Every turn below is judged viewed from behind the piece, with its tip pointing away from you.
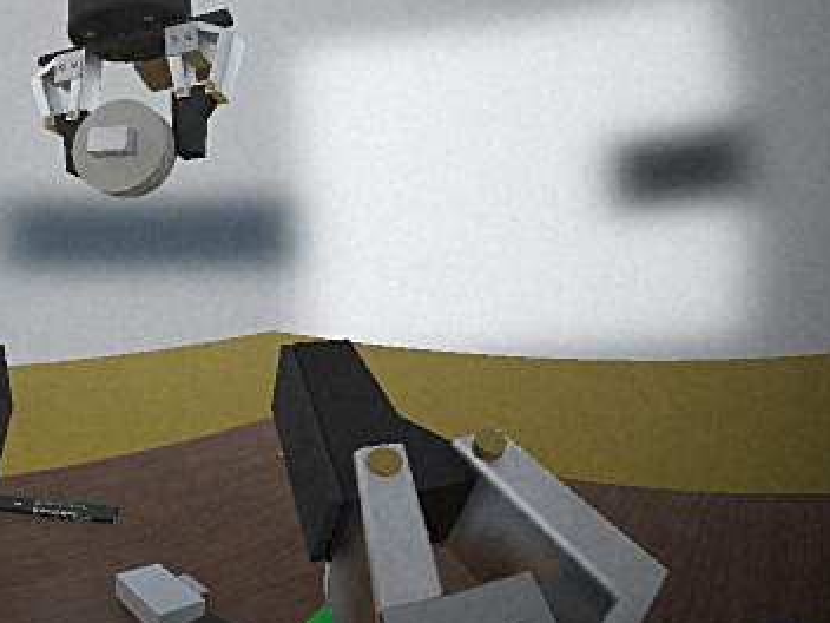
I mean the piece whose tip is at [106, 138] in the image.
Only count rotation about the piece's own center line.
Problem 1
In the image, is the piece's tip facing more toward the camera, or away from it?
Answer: Toward
